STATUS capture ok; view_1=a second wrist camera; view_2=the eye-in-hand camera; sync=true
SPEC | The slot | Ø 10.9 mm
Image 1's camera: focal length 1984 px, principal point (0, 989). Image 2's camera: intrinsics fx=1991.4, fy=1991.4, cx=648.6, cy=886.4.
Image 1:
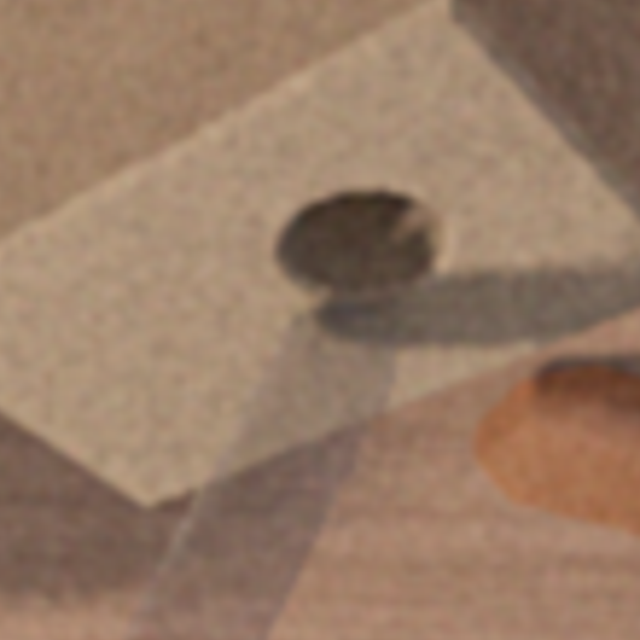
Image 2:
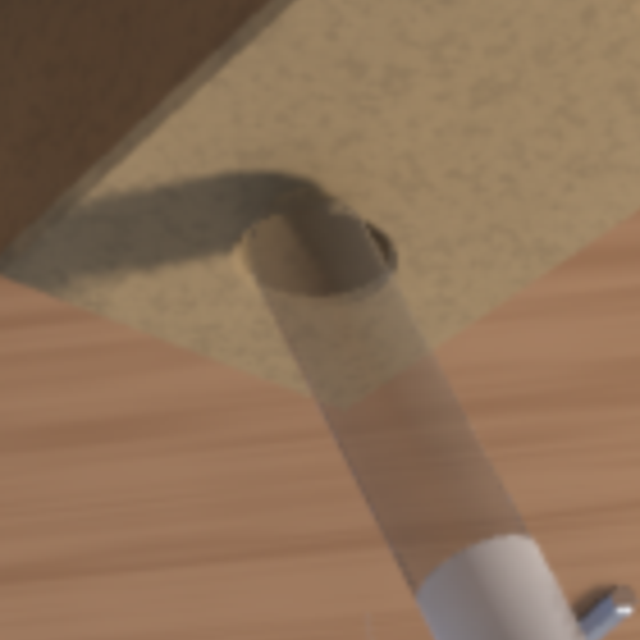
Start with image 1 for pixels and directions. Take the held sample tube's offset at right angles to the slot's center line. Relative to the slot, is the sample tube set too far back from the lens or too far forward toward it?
Too far back from the lens, 7.1 mm.
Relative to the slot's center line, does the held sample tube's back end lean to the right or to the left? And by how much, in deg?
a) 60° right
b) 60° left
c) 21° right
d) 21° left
d
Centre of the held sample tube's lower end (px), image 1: (359, 320)
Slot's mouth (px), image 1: (364, 249)
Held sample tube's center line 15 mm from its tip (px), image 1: (271, 490)
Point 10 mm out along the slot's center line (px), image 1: (358, 378)
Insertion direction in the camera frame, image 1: [0.09, -0.96, 0.28]
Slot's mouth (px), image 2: (315, 260)
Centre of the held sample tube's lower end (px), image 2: (286, 208)
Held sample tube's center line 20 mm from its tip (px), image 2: (404, 436)
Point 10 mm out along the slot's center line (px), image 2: (321, 380)
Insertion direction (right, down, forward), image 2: [-0.09, -0.95, 0.29]
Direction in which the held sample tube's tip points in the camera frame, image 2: [-0.45, -0.86, 0.27]
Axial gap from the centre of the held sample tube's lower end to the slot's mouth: 0.5 mm
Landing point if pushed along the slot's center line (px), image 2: (286, 202)
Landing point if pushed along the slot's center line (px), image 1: (359, 314)
